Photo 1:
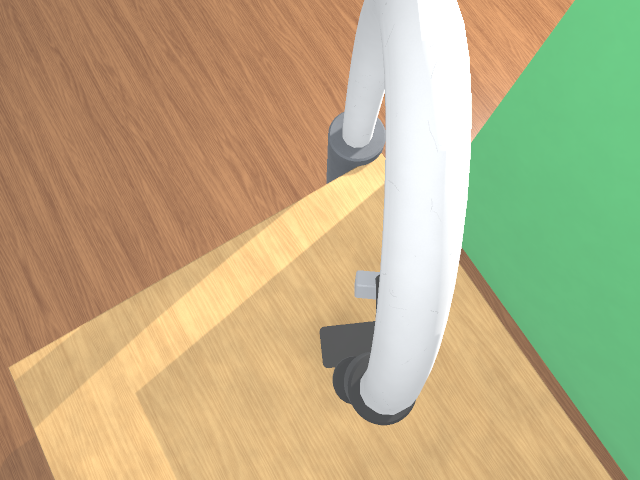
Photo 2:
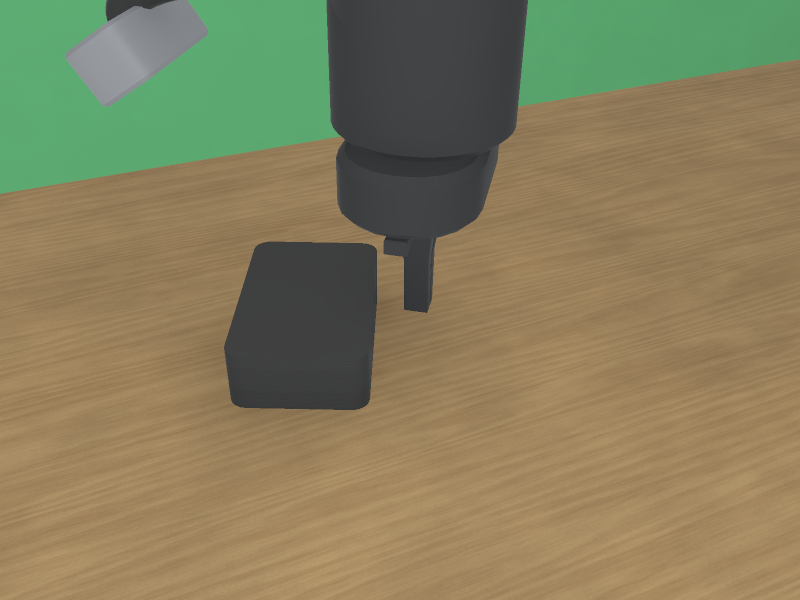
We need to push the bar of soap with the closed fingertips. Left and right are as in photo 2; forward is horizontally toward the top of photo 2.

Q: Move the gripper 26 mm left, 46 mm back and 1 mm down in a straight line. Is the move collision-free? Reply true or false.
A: false
